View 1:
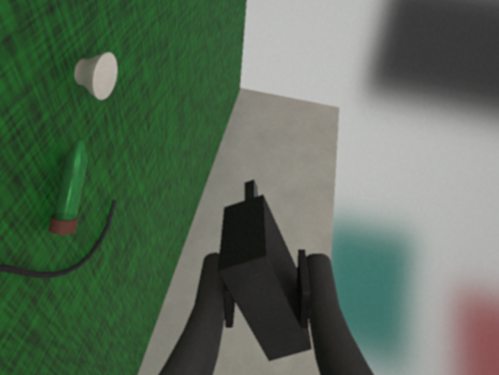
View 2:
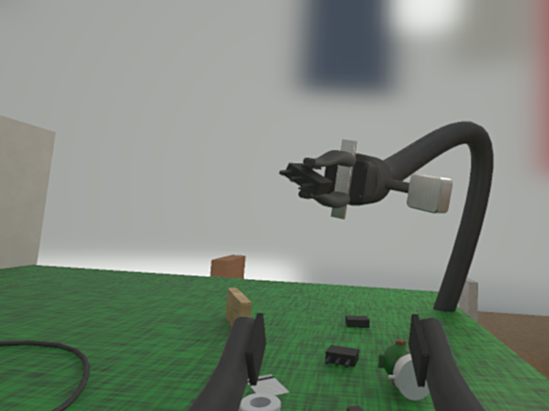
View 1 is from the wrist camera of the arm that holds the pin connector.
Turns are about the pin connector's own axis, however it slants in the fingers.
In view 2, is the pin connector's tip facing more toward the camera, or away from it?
Toward
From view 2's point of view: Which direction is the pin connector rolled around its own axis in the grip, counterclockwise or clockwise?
Clockwise
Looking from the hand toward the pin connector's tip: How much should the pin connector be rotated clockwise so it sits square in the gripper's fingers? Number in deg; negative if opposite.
20.5
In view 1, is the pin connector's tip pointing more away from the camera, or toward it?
Away
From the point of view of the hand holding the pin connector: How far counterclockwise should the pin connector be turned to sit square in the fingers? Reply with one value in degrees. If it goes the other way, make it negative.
-20.5
